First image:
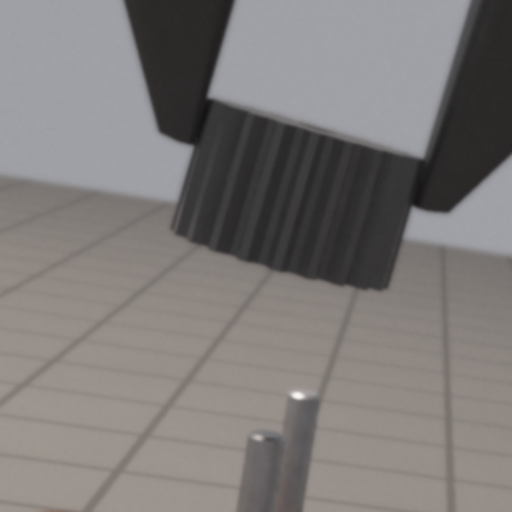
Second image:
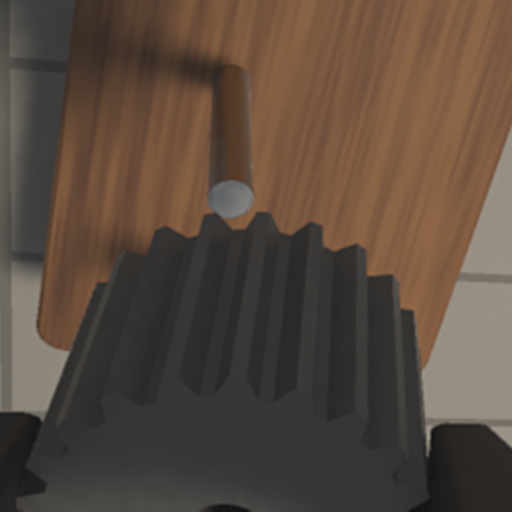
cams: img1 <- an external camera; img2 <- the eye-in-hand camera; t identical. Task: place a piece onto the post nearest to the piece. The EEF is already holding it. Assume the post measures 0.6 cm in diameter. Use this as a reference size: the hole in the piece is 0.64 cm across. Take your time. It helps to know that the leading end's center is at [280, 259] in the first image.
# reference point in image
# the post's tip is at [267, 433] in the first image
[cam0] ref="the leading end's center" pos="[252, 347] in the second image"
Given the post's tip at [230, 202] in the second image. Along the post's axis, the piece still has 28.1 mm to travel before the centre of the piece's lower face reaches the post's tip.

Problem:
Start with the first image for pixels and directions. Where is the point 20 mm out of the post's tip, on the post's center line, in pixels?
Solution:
[287, 310]

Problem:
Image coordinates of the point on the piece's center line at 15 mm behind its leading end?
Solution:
[306, 167]

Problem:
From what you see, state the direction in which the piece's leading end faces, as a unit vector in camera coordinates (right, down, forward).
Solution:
[-0.28, 0.96, 0.03]

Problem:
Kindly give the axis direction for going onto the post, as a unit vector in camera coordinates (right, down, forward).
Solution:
[-0.17, 0.98, 0.07]

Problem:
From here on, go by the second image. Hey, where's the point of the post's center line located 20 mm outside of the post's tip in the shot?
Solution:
[230, 304]

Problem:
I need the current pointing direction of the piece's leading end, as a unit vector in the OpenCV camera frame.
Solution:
[0.00, -0.46, 0.89]

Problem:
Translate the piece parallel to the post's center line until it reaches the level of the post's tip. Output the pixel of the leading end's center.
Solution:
[248, 195]

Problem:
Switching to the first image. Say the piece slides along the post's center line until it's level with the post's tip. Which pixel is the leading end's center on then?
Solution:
[252, 433]

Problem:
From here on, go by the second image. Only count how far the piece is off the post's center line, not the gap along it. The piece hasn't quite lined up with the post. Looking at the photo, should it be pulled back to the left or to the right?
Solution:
It should be pulled back to the left.

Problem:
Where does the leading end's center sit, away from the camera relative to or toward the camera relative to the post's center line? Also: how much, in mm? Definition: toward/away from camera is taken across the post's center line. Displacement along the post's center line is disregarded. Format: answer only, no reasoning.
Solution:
toward, 1 mm

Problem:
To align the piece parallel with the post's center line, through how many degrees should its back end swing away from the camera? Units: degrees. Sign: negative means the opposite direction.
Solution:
-1

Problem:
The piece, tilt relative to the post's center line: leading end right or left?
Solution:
right

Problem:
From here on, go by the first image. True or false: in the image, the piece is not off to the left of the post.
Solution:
False
